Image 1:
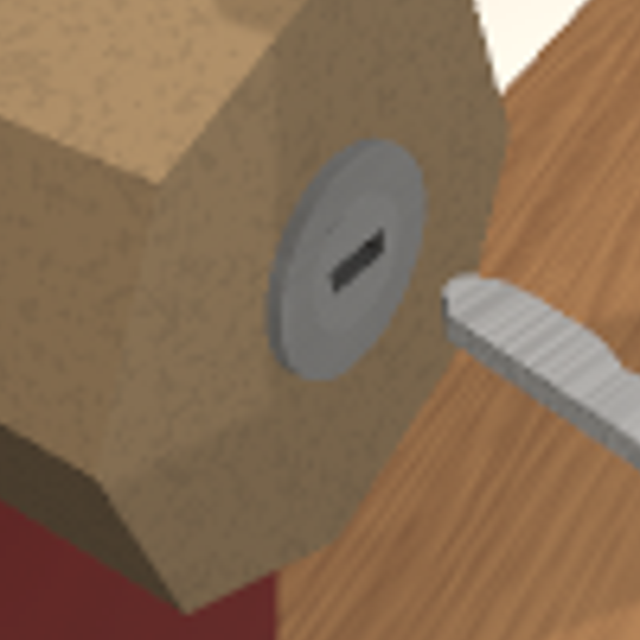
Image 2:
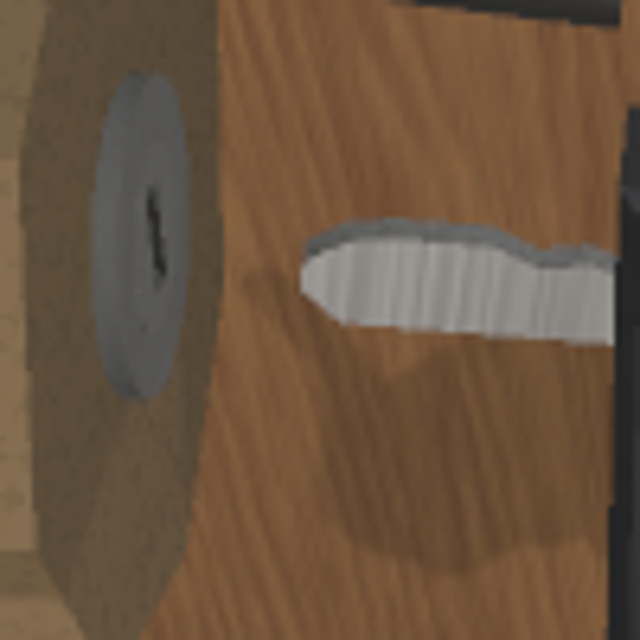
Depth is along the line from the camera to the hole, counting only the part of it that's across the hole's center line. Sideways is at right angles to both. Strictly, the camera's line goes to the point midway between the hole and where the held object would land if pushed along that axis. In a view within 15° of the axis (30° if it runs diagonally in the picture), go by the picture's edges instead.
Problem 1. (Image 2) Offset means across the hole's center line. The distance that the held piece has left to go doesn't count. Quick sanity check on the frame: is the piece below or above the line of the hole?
Below
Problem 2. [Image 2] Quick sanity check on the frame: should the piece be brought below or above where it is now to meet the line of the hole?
Above
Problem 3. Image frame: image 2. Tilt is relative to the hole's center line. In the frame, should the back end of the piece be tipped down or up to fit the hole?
up
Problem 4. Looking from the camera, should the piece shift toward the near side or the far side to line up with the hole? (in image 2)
Far side
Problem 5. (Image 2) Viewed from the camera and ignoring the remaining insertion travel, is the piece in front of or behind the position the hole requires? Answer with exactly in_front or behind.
in_front
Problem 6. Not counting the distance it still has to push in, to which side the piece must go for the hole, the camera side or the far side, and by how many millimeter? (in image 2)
To the far side, 1 mm.
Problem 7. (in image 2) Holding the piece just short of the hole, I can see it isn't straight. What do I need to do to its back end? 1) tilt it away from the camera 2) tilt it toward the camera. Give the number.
2
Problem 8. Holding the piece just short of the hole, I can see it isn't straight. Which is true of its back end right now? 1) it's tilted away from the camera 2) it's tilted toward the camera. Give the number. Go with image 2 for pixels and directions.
1
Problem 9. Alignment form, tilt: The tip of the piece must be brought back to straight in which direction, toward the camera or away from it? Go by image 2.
The tip must be brought back 9° away from the camera.
